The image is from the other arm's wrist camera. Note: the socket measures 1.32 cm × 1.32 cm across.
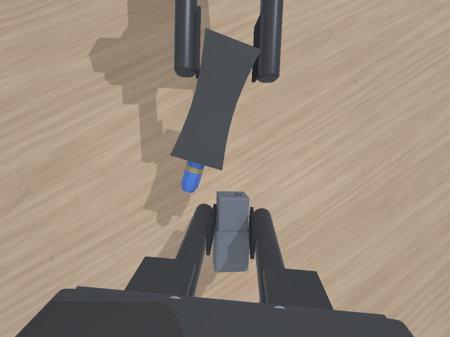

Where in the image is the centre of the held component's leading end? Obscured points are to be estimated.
(187, 190)

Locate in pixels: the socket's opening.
(232, 194)

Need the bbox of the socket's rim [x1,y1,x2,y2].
[222, 192, 242, 196]

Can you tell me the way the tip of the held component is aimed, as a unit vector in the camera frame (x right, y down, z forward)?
[-0.30, 0.94, 0.16]

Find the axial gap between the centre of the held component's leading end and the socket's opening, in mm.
2.5 mm

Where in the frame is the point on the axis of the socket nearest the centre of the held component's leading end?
(232, 190)

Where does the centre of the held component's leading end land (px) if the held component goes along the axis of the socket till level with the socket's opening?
(187, 194)

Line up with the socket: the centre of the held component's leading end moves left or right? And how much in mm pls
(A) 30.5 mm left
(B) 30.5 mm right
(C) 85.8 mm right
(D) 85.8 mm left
B

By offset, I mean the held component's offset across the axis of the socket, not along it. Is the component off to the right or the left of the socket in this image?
The left

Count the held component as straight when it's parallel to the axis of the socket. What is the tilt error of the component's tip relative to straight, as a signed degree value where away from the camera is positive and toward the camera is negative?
+5°

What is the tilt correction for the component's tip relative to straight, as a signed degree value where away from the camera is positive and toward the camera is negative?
-5°

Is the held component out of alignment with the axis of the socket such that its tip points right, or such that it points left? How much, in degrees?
left, 15 degrees

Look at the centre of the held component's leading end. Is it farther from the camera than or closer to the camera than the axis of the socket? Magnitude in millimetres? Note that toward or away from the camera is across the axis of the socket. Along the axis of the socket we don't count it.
Unclear from this view: somewhere between 11.0 mm closer and 1.0 mm farther. A closer look or another angle would help.
